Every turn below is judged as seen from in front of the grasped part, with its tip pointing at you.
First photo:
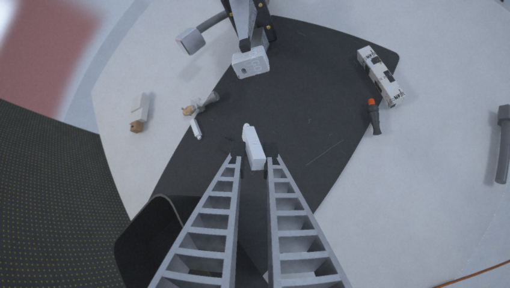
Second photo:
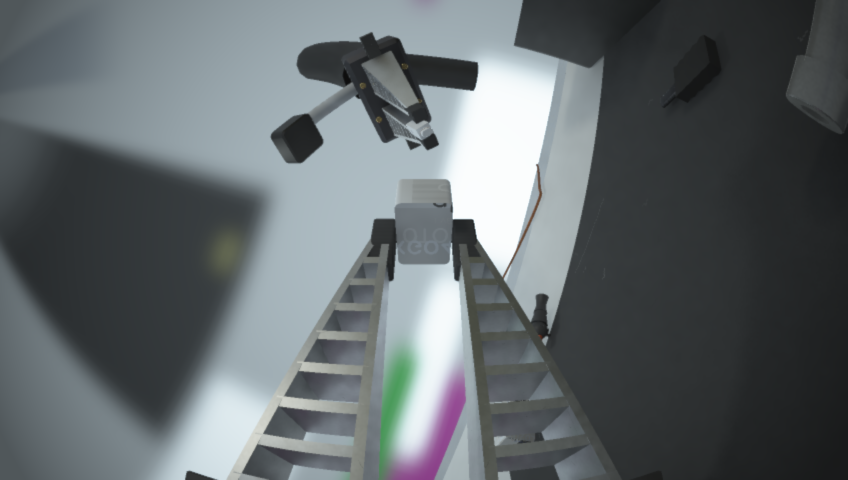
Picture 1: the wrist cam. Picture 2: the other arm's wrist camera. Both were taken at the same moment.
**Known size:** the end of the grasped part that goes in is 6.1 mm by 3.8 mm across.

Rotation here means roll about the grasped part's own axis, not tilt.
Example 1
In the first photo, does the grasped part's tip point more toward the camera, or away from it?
away
